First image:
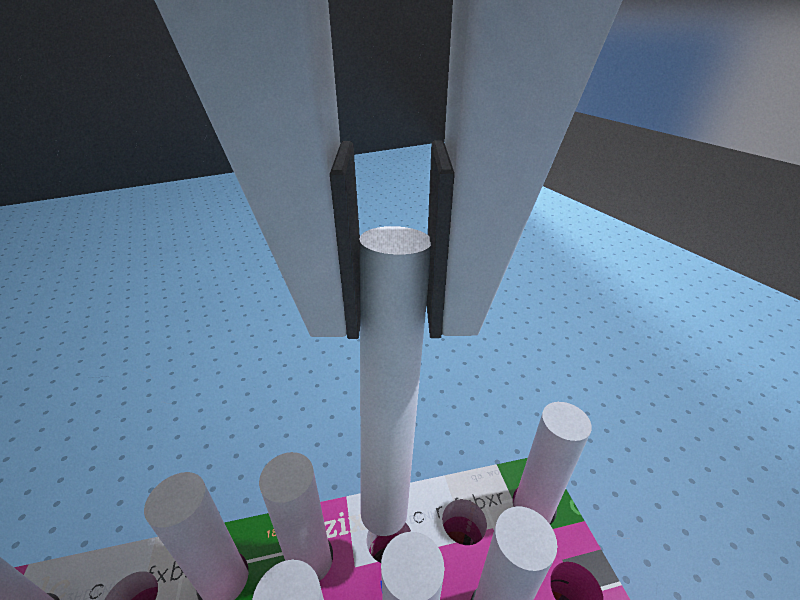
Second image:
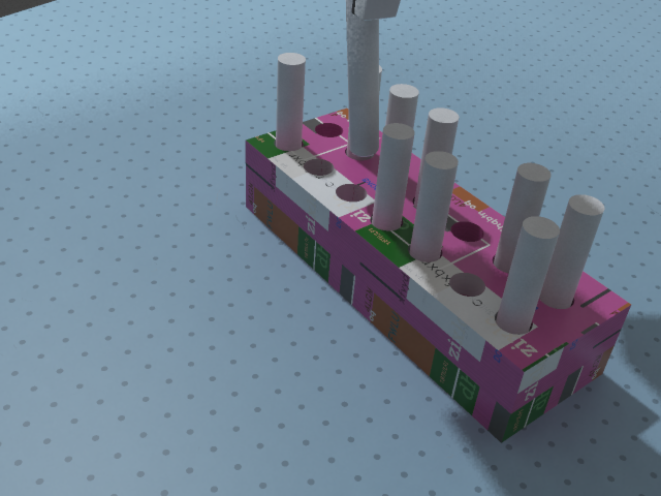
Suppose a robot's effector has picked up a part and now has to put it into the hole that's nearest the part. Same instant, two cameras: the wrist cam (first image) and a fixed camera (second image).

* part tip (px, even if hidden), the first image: x=383, y=514
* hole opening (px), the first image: x=389, y=539
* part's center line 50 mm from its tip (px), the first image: x=389, y=384
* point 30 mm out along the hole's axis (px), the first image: x=388, y=490
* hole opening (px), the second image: x=351, y=192
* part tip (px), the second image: x=364, y=149
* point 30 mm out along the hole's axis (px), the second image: x=356, y=138
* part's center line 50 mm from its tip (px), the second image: x=362, y=48
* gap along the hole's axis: 24 mm
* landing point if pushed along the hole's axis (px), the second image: x=359, y=192
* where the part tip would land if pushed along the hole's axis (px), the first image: x=385, y=551
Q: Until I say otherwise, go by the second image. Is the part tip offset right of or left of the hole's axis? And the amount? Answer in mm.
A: right, 4 mm
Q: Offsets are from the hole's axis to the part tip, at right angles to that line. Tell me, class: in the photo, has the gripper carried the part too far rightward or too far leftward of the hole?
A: It has carried it too far rightward.
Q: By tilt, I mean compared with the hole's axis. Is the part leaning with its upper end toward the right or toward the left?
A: Its upper end is leaning toward the left.
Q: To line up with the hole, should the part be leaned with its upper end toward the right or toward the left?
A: Its upper end should be leaned toward the right.
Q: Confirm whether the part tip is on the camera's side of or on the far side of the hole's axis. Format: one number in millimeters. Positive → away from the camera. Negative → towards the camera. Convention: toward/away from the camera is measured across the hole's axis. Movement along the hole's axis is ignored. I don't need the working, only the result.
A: 1
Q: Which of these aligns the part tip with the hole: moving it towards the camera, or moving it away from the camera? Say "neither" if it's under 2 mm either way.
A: neither
